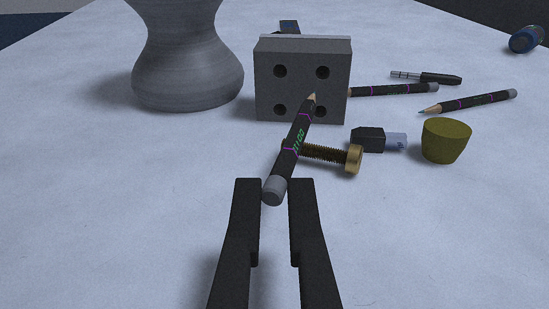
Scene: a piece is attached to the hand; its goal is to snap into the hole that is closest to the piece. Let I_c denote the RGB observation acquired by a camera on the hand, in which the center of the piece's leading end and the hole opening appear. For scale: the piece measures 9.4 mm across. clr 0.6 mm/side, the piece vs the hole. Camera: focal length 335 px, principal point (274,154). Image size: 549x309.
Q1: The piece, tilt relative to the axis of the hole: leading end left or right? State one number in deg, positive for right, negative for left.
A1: 8
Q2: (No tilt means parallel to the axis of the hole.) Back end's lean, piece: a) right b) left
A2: b
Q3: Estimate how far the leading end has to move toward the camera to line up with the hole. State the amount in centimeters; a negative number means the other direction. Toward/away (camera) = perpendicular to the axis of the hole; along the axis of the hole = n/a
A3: -0.02
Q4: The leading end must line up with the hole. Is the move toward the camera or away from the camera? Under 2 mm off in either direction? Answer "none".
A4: none
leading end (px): (314,92)
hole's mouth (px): (322,72)
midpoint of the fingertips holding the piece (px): (274,184)
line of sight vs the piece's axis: 24°
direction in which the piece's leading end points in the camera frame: [0.26, -0.54, 0.80]
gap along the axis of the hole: 3.60 cm
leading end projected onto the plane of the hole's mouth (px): (315,72)
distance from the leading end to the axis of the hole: 0.49 cm
